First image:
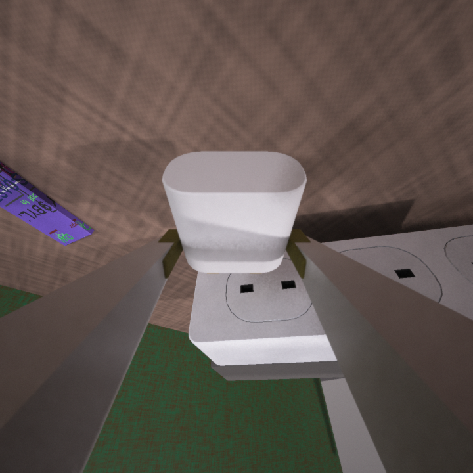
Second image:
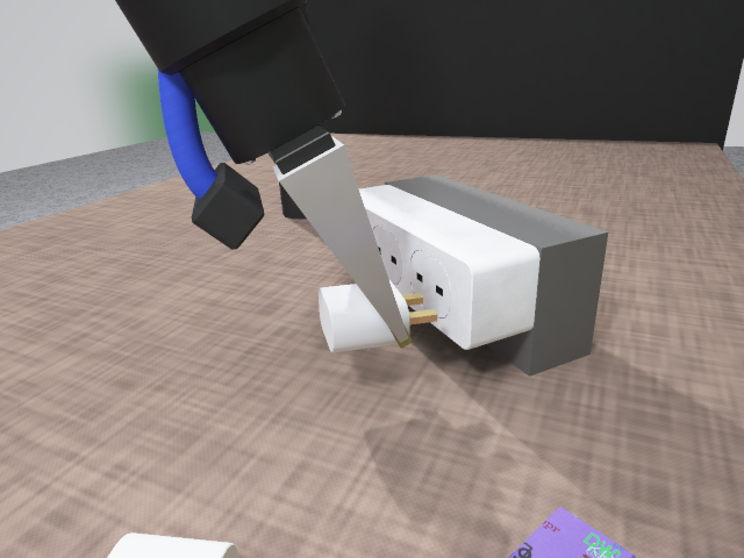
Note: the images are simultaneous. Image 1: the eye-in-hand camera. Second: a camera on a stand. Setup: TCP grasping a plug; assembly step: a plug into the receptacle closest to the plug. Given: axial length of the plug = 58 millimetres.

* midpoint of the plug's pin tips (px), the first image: x=234, y=270
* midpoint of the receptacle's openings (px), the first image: x=267, y=286
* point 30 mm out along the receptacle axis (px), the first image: x=261, y=251
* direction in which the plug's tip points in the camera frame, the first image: [0.00, 0.67, 0.74]
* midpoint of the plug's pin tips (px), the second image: x=428, y=306
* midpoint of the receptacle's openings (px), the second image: x=429, y=283
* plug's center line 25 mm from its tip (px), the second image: x=385, y=311
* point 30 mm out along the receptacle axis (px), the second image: x=383, y=295
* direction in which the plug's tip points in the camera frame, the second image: [0.97, -0.10, 0.23]
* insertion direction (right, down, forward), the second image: [0.90, -0.21, 0.38]
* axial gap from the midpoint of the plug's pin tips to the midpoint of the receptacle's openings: 10 mm
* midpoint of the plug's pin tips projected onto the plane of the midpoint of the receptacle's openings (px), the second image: x=443, y=302
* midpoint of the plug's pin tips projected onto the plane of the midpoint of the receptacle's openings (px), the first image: x=237, y=280
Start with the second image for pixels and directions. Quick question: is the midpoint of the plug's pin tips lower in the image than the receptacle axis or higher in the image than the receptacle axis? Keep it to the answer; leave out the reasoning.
lower
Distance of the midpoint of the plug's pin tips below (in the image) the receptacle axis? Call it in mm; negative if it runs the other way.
12
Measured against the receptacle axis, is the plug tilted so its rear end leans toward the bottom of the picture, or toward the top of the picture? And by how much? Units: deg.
7 degrees up
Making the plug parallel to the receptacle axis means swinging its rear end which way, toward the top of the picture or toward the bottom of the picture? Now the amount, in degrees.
7 degrees down
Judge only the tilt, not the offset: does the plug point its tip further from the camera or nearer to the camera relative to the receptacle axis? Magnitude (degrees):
9 degrees nearer
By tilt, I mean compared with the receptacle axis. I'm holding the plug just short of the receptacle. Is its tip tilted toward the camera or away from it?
Toward the camera.
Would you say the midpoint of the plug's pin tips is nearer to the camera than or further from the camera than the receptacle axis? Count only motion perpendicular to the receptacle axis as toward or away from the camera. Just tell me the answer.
nearer
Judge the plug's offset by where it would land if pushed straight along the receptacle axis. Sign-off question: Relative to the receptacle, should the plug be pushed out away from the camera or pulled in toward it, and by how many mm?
Out away from the camera, 11 mm
